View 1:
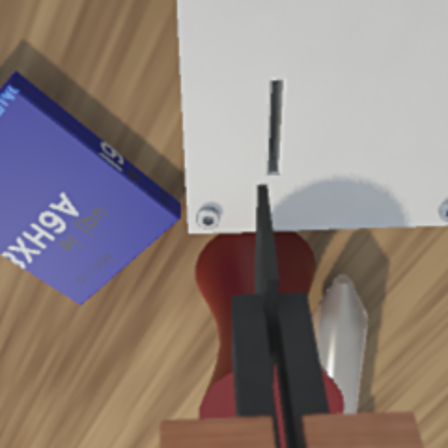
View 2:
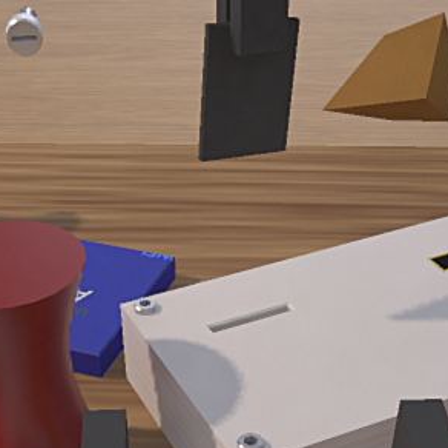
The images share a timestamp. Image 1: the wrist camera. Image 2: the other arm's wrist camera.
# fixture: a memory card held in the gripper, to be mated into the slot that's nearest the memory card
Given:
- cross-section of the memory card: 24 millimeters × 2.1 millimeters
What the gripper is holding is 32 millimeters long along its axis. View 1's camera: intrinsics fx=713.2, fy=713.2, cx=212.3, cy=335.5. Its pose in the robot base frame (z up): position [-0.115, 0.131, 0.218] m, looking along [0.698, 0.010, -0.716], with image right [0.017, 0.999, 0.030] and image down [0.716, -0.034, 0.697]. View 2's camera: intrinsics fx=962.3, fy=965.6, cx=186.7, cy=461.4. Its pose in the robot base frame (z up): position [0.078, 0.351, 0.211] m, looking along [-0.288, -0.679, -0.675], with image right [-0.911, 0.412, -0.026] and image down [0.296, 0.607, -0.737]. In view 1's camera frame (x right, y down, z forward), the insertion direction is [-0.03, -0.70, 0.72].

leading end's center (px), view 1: (260, 238)
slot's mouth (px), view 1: (275, 129)
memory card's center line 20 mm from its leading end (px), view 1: (266, 296)
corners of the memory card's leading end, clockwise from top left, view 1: (256, 183), (267, 183), (264, 287), (254, 287)
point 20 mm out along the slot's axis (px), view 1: (283, 172)
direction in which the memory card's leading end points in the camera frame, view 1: [0.00, -0.63, 0.78]
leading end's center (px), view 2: (242, 155)
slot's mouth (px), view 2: (251, 317)
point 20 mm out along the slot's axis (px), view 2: (252, 254)
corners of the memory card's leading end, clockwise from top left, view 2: (198, 159), (281, 148), (285, 151), (201, 162)
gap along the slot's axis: 44.6 mm
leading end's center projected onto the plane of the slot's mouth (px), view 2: (240, 304)
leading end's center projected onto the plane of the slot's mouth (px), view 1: (246, 129)
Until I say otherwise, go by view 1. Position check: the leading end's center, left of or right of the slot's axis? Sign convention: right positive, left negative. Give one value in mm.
-7.1
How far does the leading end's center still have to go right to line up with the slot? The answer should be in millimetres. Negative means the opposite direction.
7.1
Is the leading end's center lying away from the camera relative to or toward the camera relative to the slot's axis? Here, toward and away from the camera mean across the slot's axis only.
toward
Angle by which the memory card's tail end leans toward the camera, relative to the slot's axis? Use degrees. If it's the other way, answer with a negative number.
5
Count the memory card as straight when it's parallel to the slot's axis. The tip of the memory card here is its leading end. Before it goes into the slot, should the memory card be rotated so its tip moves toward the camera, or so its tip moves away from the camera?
It should be rotated so its tip moves toward the camera.
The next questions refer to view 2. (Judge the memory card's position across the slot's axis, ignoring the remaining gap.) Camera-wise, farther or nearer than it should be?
Farther
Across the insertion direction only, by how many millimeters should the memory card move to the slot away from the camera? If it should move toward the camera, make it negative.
-6.5 mm
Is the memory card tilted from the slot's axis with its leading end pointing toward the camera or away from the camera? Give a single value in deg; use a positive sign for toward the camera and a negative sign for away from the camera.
4
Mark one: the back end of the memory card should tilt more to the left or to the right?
left
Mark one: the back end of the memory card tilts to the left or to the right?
right
